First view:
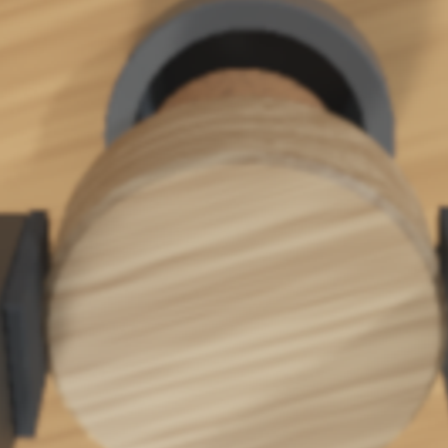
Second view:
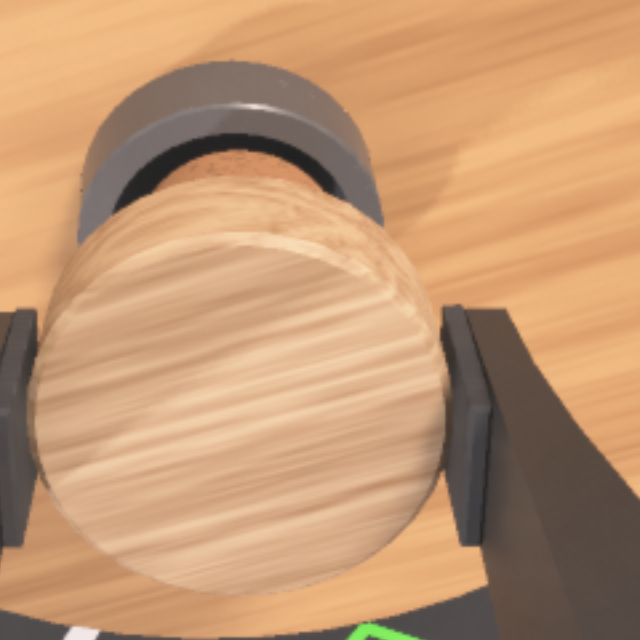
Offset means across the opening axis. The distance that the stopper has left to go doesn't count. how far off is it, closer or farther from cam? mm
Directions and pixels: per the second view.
closer, 1.3 mm

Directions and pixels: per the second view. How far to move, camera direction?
1.3 mm away from the camera.

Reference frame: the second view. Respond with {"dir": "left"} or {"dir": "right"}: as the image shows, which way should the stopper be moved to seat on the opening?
{"dir": "left"}

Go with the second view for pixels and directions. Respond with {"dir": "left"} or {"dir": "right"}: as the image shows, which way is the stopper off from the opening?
{"dir": "right"}

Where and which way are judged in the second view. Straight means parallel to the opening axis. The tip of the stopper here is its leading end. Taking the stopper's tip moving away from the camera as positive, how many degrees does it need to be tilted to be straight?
-8°

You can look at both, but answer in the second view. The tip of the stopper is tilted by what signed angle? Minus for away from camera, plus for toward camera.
-8°

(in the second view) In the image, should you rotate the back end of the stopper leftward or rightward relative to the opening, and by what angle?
Rightward, 2°
